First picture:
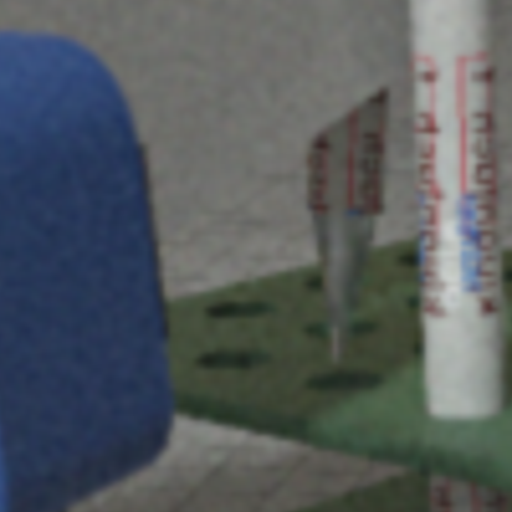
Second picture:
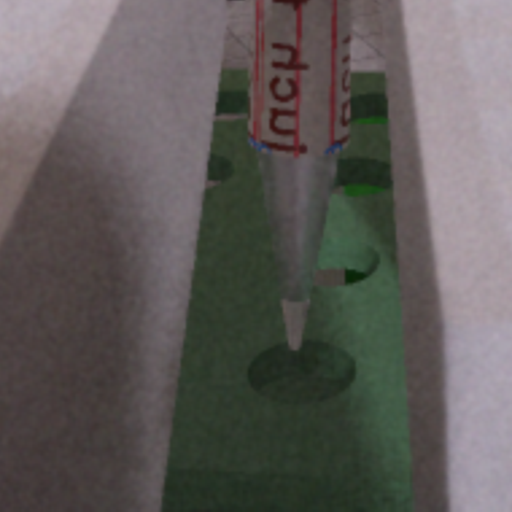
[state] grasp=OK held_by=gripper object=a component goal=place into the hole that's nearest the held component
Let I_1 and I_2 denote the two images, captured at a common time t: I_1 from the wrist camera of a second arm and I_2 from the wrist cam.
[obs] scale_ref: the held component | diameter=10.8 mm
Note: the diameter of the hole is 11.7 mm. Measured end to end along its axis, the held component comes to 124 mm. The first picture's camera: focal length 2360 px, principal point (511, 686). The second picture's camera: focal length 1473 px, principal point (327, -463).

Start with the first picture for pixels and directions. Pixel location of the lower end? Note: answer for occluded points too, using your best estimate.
(339, 362)
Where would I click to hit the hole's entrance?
(345, 382)
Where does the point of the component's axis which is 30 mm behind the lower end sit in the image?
(347, 148)
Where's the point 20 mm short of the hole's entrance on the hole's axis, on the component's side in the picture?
(338, 242)
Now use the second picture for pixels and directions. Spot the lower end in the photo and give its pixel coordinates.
(294, 347)
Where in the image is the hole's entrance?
(302, 371)
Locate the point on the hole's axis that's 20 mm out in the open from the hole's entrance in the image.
(295, 184)
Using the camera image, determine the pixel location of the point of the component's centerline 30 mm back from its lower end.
(300, 58)
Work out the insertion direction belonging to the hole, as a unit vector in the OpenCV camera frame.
[0.03, 1.00, 0.02]
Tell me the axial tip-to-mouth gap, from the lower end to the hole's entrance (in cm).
0.28 cm
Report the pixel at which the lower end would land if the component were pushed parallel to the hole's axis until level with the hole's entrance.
(295, 373)
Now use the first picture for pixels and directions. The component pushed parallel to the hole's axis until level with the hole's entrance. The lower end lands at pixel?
(340, 382)
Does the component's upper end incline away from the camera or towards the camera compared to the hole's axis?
Away
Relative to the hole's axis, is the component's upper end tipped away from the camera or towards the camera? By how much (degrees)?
Away, 2°
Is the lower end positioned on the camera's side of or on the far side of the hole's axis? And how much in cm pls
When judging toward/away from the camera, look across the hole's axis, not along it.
Far side, 0.01 cm
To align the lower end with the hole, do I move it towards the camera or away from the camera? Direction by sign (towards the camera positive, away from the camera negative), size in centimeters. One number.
0.01
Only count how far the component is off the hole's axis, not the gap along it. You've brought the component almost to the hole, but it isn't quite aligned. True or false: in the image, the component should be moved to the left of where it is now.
False
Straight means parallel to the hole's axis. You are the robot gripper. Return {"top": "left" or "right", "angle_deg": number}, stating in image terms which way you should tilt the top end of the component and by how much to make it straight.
{"top": "left", "angle_deg": 5}
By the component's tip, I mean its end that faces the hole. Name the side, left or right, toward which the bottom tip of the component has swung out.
left
